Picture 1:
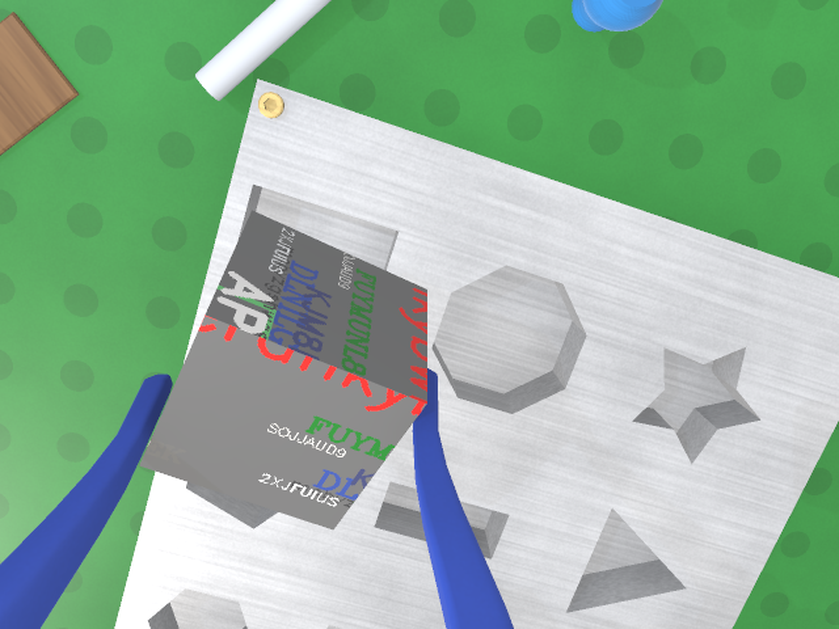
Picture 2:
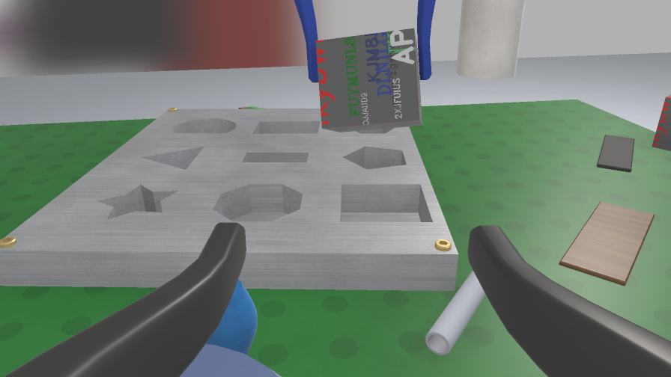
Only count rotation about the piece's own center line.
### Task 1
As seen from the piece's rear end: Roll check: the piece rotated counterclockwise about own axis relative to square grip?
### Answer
no
